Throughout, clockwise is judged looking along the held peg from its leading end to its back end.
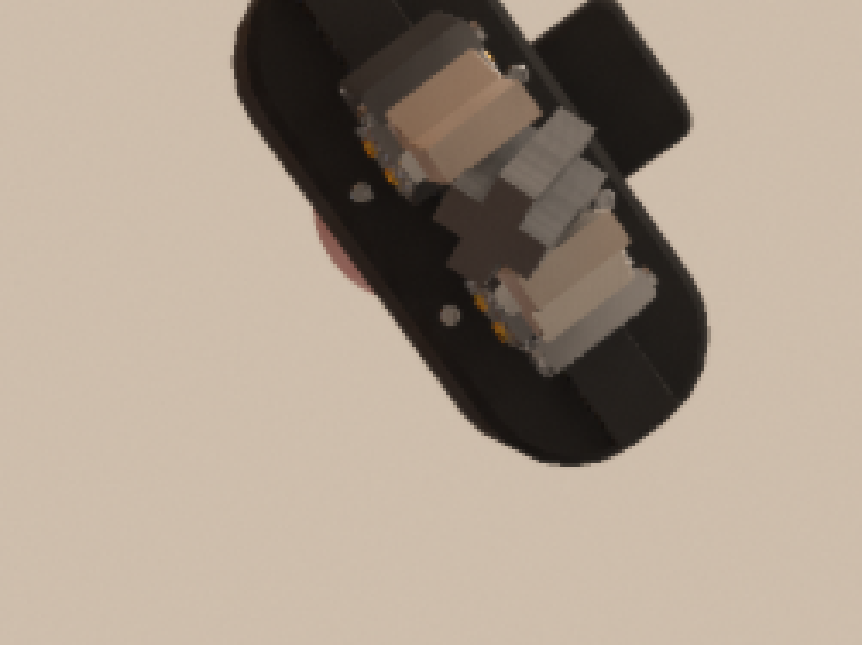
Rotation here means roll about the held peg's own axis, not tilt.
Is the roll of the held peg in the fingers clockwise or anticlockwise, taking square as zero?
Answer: Anticlockwise

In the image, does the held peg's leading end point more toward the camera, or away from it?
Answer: Toward
